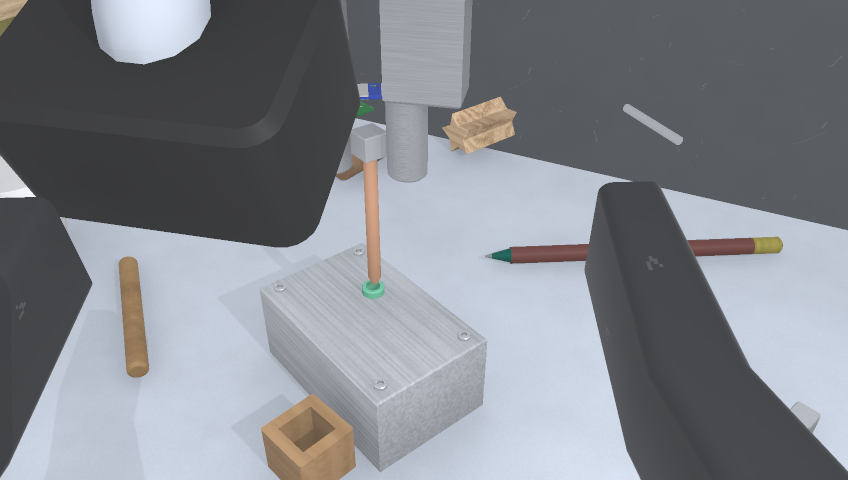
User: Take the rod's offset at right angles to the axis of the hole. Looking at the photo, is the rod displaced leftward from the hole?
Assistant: No
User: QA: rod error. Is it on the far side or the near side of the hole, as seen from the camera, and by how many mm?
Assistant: Near side, 1.1 mm
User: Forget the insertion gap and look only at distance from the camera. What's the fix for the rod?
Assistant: Move it away from the camera.
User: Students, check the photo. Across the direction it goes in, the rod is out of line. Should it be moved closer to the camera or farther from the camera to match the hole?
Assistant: Farther
